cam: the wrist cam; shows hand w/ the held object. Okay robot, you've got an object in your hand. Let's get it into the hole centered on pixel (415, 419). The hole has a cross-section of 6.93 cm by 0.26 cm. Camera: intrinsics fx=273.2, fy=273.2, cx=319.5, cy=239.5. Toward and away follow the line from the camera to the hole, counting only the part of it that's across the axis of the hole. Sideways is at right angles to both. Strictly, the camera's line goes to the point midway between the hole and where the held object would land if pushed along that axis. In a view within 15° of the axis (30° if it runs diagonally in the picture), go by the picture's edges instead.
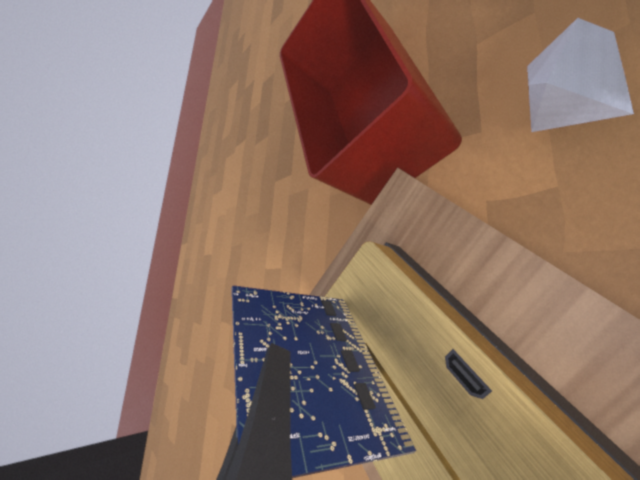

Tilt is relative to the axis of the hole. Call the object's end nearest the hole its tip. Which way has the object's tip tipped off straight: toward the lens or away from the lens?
Toward the lens, by 12.1°.

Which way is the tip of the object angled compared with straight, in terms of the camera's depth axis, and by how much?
Toward the camera, 12.1°

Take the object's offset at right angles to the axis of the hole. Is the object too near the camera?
No

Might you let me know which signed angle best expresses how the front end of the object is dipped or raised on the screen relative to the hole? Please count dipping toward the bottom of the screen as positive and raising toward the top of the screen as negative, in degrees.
+9.3°

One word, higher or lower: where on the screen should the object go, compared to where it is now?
lower

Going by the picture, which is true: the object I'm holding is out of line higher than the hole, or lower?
higher
